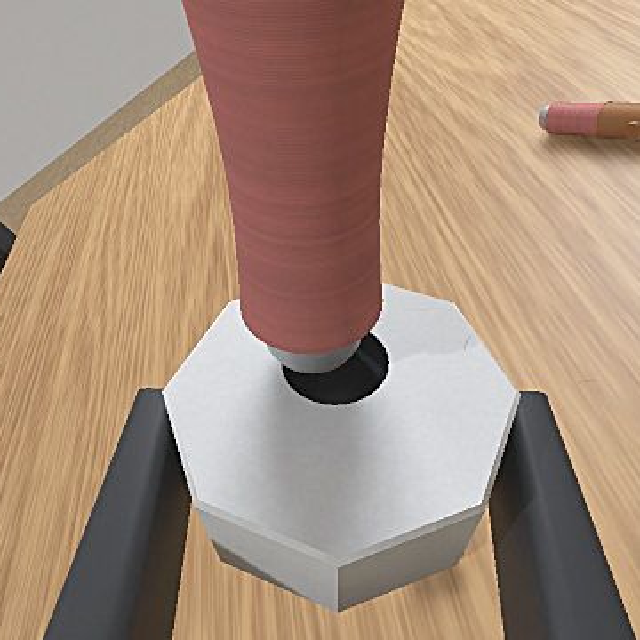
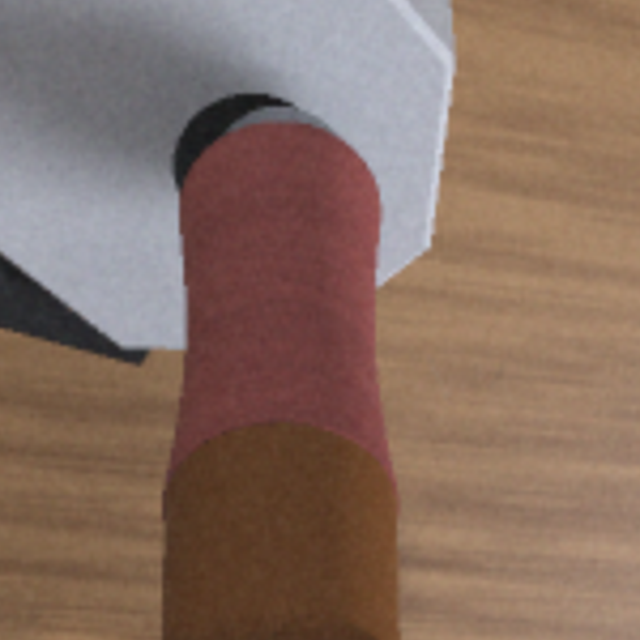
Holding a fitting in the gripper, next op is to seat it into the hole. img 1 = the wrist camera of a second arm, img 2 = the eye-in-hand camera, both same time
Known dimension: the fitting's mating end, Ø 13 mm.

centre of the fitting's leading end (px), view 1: (313, 342)
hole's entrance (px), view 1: (335, 361)
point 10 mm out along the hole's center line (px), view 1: (335, 308)
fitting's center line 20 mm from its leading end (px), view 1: (306, 212)
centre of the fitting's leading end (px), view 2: (279, 165)
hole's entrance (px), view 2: (252, 171)
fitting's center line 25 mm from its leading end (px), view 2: (280, 356)
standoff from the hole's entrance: 2.3 mm
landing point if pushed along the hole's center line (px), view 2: (280, 150)
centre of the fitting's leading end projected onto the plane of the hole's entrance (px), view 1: (314, 353)
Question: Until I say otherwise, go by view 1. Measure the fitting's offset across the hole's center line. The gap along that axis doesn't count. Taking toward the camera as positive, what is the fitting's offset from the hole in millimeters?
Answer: -1.6 mm
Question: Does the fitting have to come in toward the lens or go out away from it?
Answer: in
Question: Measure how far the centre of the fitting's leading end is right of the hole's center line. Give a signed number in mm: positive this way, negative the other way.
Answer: -2.9
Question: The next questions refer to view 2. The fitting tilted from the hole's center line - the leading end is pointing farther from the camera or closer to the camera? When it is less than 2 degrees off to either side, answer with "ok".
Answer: ok
